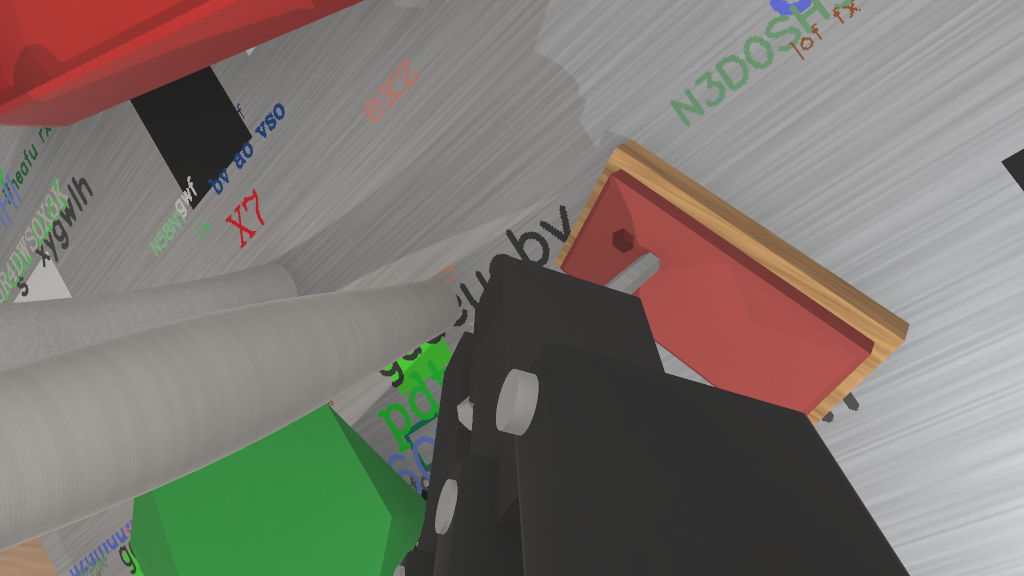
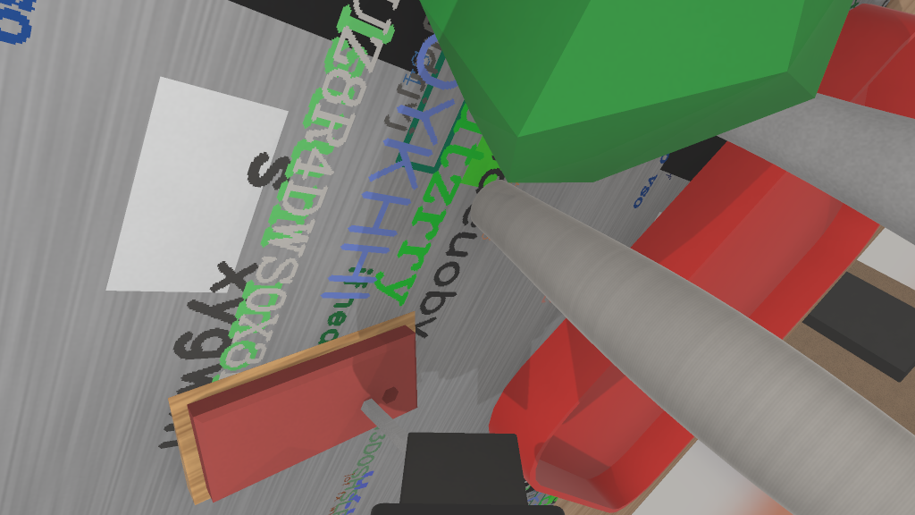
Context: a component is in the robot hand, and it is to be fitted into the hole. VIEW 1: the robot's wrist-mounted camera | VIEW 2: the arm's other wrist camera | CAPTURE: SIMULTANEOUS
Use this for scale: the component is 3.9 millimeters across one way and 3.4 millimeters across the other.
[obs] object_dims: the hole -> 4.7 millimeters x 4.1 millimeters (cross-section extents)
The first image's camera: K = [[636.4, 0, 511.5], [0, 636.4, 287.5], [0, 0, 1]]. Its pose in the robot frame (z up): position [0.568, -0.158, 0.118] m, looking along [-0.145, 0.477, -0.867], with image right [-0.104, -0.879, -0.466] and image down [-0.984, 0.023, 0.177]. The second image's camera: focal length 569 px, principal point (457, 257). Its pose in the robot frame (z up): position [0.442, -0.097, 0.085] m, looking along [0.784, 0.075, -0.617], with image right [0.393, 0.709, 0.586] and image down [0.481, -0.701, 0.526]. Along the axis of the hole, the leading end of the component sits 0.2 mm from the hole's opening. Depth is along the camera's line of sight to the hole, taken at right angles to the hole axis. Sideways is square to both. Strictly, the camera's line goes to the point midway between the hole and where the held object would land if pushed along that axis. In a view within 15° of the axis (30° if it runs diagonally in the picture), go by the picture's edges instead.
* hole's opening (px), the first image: (623, 240)
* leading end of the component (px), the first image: (650, 262)
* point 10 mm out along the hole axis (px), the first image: (597, 258)
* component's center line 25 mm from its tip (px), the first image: (579, 322)
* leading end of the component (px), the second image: (367, 405)
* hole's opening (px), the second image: (390, 395)
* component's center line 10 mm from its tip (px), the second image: (389, 427)
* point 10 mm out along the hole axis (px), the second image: (413, 417)
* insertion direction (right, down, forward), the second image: [-0.60, -0.34, 0.72]
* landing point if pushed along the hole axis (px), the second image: (367, 405)
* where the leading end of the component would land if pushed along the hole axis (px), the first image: (651, 261)
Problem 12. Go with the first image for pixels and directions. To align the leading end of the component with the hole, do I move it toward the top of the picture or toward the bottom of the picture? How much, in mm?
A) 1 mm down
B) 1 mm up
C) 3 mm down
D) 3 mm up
D
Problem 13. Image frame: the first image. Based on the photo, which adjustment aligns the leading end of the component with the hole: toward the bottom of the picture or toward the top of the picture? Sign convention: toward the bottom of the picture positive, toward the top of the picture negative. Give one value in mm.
-3
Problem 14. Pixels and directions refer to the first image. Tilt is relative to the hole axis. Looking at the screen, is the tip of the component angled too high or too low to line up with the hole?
Too high
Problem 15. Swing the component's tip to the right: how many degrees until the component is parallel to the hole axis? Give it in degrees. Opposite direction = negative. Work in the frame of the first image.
-1
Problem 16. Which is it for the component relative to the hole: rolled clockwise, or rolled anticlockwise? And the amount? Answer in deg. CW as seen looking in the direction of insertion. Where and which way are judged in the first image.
1 degree clockwise
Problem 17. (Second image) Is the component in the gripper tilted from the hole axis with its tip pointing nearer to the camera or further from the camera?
further
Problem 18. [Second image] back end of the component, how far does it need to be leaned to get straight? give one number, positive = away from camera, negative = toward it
+3°
